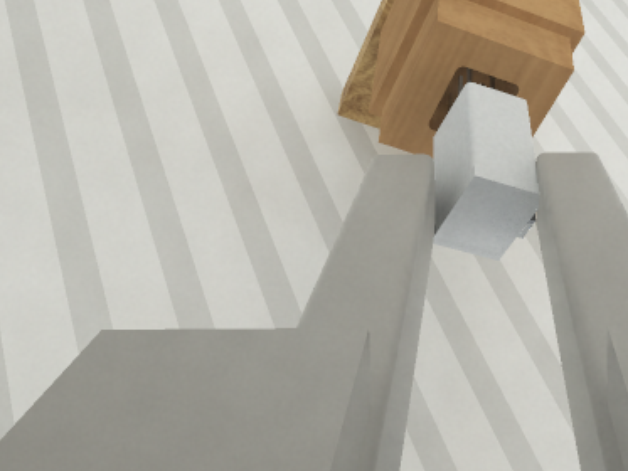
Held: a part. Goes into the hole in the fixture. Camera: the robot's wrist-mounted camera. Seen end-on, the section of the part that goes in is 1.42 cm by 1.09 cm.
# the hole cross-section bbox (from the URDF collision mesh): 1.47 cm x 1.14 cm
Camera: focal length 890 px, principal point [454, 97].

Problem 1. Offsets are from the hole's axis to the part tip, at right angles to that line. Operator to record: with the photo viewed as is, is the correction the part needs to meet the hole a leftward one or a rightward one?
Leftward

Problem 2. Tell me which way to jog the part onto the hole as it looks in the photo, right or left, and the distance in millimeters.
Left, 1.0 millimeters

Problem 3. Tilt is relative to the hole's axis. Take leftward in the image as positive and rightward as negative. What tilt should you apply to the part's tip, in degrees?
-2.7°

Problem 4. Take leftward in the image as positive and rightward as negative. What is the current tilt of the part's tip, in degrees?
2.7°

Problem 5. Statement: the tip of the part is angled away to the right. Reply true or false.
false

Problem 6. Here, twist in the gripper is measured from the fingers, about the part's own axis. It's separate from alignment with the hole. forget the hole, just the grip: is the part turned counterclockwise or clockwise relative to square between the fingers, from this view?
clockwise

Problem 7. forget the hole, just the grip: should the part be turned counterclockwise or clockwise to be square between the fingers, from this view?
counterclockwise

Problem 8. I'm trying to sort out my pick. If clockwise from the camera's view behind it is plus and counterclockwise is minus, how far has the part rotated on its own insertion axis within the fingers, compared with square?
26.4°

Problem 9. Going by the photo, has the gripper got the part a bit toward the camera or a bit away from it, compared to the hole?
A bit toward the camera, 2.6 mm.

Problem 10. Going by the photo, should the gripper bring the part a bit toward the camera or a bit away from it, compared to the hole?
A bit away from the camera, 2.6 mm.

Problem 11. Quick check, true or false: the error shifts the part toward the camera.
True

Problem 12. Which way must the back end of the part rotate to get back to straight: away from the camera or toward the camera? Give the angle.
Toward the camera, 4.2°

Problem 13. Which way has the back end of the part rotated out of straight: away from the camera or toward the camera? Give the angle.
Away from the camera, 4.2°
